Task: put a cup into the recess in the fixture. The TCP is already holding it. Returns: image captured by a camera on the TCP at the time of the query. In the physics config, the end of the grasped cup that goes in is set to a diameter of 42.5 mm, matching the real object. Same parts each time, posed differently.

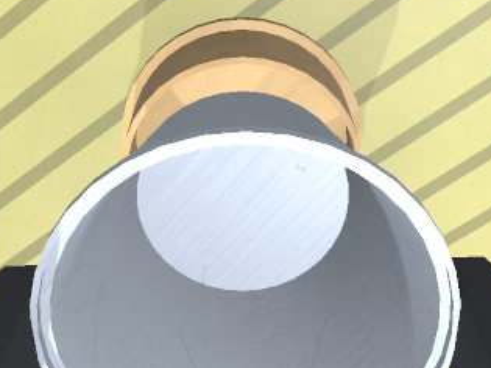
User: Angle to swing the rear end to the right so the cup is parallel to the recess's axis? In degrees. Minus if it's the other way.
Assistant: 0

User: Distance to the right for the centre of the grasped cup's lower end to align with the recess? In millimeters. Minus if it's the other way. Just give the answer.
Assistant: 0.0

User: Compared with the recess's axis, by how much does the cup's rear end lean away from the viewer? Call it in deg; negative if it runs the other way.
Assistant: 0

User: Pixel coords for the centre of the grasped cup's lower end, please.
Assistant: (242, 198)

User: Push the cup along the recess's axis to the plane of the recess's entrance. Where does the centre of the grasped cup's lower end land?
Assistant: (242, 177)

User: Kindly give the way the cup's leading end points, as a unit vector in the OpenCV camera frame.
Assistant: [0.00, -0.54, 0.84]

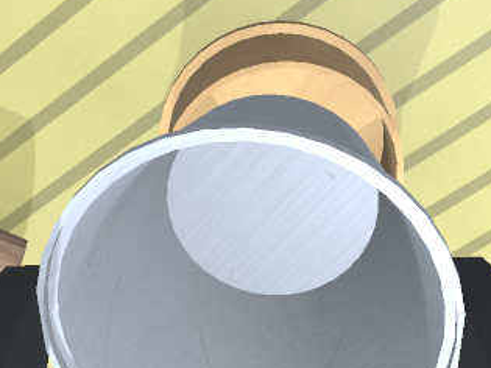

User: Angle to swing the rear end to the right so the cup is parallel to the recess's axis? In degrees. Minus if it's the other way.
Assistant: +7

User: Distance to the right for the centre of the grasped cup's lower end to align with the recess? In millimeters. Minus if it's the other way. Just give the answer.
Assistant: +2.6

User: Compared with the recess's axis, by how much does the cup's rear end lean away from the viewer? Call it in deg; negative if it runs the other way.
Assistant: -2

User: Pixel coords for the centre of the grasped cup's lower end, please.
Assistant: (271, 202)

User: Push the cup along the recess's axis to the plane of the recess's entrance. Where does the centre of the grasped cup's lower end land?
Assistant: (269, 180)

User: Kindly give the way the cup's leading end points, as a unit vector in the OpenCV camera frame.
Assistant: [0.12, -0.52, 0.85]

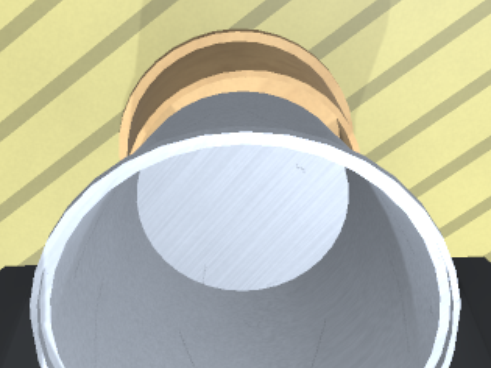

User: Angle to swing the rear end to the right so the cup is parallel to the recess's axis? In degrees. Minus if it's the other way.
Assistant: +5

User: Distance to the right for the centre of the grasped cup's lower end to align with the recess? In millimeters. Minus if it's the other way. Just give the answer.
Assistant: +1.0

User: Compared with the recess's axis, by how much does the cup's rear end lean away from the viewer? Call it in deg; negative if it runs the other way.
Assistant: -1

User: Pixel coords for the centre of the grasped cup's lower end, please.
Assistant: (242, 198)

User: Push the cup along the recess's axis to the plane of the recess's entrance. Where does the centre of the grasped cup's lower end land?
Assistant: (237, 173)

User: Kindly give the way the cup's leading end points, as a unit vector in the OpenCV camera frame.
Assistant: [0.00, -0.54, 0.84]

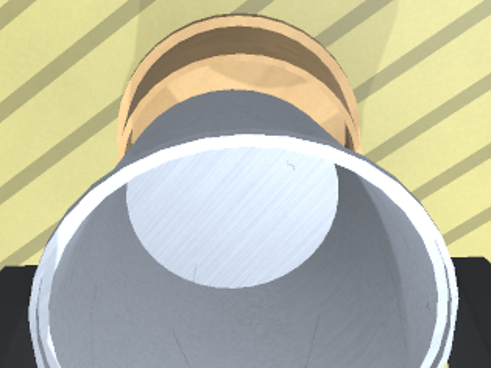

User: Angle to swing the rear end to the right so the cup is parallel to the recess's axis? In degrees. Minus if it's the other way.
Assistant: -2

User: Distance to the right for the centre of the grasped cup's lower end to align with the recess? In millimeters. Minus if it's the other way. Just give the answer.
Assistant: +1.5

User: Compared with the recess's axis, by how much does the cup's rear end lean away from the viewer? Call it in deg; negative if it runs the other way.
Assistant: +1

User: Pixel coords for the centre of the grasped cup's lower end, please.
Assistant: (232, 196)

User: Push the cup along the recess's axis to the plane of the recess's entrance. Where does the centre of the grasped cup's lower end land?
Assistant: (232, 180)

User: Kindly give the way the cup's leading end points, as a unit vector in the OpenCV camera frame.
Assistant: [-0.05, -0.55, 0.84]

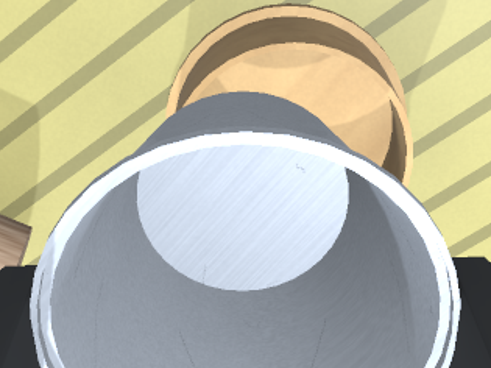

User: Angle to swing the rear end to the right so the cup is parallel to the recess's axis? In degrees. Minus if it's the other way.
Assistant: 0

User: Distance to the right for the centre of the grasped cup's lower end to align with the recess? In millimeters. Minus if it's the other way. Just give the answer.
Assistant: +9.9

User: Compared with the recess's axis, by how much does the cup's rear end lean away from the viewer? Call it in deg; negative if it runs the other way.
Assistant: 0

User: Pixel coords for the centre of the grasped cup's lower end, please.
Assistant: (242, 198)

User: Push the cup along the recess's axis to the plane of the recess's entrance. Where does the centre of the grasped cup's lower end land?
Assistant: (242, 177)

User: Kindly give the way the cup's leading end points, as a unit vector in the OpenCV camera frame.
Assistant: [0.00, -0.54, 0.84]

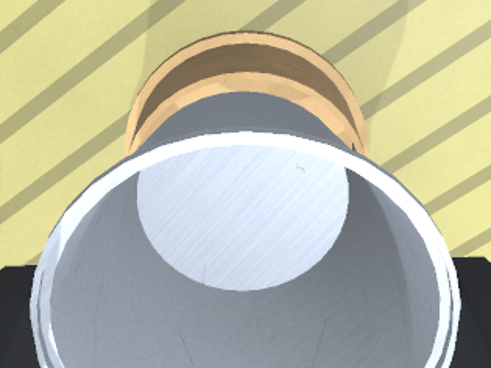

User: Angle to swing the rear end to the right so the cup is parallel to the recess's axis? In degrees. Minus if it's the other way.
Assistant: 0

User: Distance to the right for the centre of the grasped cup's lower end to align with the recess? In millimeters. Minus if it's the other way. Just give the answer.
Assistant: +0.7

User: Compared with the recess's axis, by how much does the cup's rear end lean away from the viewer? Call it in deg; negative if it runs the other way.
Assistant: 0

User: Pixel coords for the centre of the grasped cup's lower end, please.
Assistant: (242, 198)

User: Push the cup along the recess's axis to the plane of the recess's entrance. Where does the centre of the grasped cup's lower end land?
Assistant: (242, 186)

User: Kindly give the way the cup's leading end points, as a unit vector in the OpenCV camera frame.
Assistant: [0.00, -0.54, 0.84]

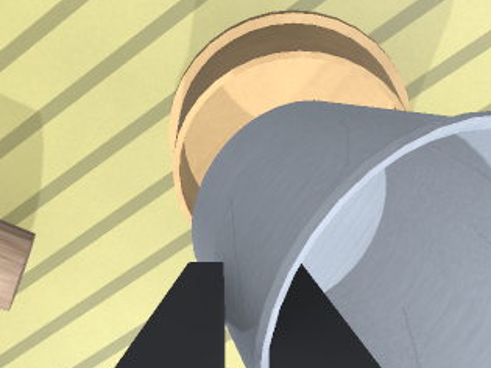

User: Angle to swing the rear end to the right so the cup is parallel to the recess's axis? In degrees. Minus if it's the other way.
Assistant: -27

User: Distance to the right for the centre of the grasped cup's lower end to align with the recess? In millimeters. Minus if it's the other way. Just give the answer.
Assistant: +1.2

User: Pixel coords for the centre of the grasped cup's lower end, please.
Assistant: (294, 211)

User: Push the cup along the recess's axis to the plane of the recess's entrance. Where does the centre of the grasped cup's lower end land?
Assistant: (290, 184)

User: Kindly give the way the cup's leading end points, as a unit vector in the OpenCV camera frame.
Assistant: [-0.45, -0.44, 0.78]

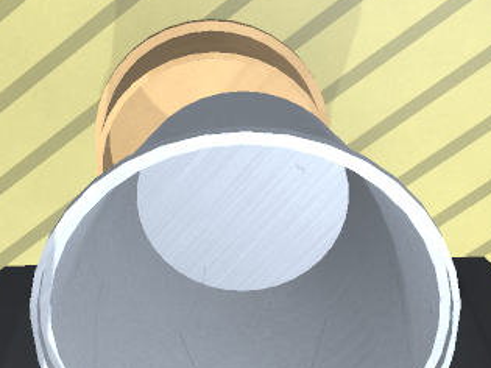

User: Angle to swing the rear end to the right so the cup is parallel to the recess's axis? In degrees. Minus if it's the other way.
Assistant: +3

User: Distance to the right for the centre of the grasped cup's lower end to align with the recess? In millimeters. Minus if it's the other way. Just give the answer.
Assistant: -4.7

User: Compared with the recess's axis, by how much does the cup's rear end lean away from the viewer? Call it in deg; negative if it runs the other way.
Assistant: +3

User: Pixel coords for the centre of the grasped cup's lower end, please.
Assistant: (242, 198)

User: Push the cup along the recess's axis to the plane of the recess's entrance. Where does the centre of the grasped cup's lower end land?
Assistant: (238, 171)

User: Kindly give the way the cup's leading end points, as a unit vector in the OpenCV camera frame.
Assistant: [0.00, -0.54, 0.84]
